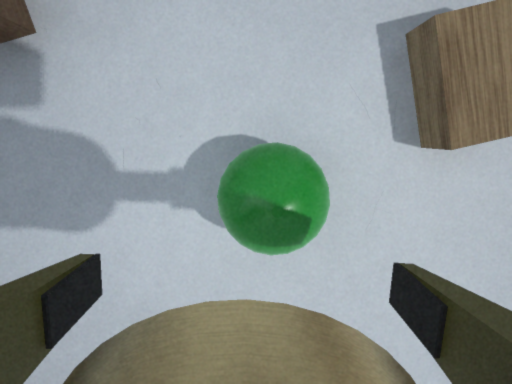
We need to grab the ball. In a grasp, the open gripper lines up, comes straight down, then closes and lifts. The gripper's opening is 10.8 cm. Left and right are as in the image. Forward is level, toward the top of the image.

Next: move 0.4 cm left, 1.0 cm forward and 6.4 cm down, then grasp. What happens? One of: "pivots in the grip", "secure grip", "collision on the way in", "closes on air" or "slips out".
secure grip

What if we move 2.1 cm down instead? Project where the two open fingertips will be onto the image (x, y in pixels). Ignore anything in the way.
(124, 253) and (370, 260)

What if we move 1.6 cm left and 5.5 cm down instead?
(120, 230) and (318, 236)

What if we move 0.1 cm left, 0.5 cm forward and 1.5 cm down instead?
(114, 247) and (372, 254)

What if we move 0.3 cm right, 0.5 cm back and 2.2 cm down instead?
(132, 263) and (374, 270)

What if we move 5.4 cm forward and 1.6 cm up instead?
(61, 122) and (426, 136)

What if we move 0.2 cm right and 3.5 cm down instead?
(140, 242) and (363, 249)

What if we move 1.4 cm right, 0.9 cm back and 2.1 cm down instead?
(157, 273) and (400, 280)
